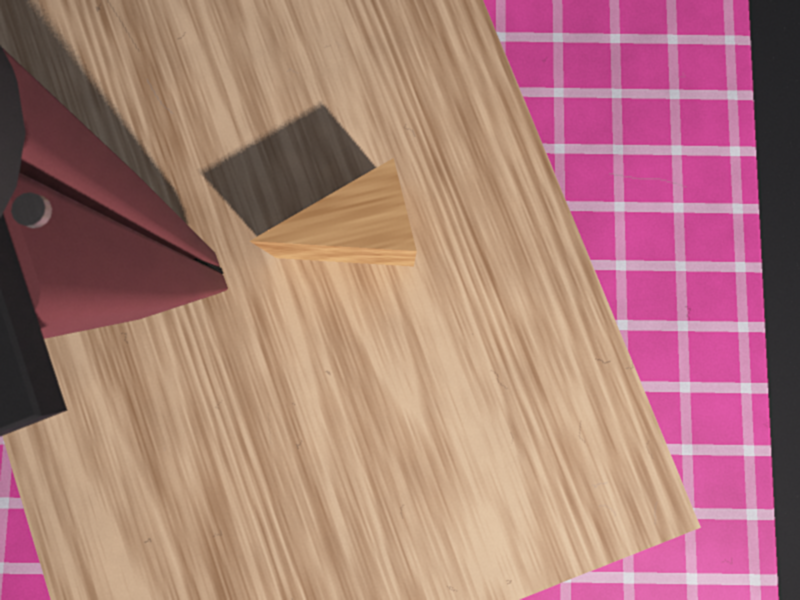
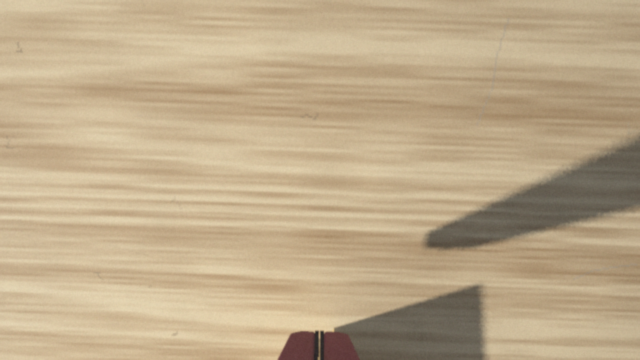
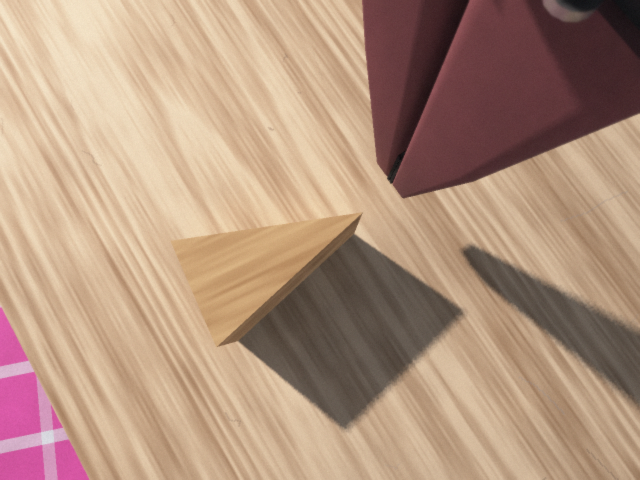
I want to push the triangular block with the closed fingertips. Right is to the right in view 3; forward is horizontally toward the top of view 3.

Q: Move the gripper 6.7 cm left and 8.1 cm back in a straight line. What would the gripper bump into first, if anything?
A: The triangular block
